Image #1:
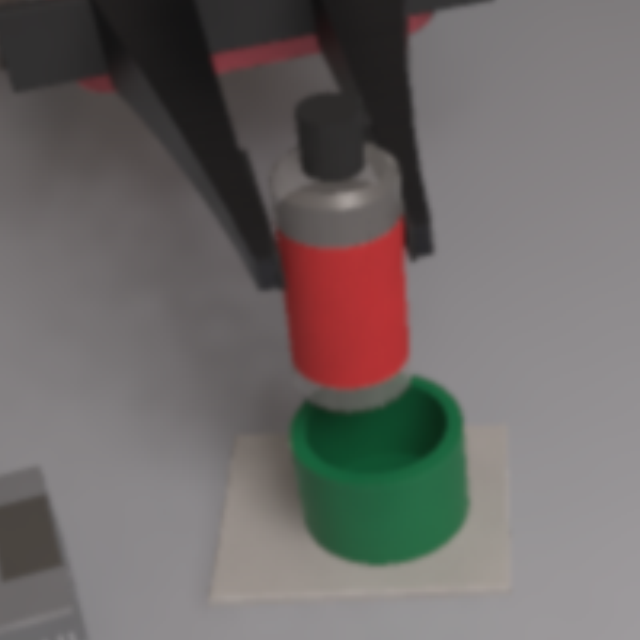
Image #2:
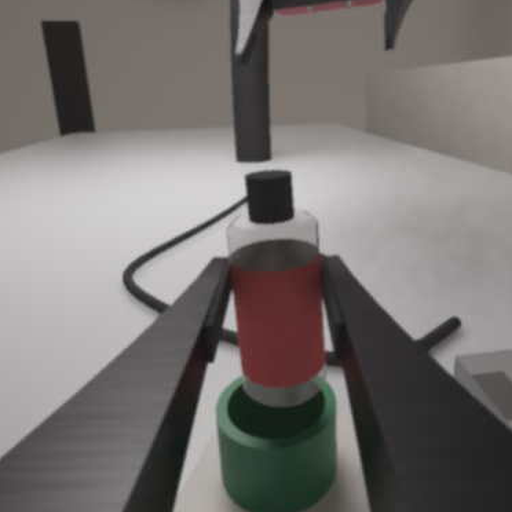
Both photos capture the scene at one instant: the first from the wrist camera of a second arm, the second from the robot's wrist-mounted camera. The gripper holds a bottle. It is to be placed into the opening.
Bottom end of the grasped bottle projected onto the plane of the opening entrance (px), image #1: (358, 416)
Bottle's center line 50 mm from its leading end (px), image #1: (334, 174)
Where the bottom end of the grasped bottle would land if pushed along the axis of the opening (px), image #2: (286, 410)
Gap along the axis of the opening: 9.9 mm

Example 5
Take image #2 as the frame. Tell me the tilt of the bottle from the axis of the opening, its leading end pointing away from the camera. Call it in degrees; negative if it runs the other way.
0

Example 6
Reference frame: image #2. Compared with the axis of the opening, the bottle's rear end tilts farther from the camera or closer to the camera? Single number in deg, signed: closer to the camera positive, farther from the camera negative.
0

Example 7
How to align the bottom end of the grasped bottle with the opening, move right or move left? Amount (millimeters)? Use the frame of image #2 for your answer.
Left, 3.0 mm

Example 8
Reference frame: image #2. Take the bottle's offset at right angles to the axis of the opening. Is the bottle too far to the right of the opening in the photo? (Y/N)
Y
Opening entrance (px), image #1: (376, 425)
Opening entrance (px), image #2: (276, 401)

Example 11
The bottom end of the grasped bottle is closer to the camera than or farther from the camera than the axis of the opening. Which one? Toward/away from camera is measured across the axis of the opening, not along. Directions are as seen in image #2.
Closer

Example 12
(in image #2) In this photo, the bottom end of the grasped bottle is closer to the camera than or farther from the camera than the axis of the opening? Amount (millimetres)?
Closer, 4.3 mm

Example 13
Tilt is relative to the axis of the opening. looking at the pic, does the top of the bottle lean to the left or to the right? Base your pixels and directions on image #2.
left

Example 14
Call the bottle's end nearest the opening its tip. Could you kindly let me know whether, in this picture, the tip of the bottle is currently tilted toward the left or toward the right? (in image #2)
The tip is tilted toward the right.
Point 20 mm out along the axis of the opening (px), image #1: (367, 352)
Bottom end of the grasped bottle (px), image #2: (285, 382)
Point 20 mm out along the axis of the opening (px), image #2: (273, 345)
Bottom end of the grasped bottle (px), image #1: (353, 380)
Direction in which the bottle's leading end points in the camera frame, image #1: [0.00, 0.72, 0.69]
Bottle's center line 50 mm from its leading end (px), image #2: (272, 224)
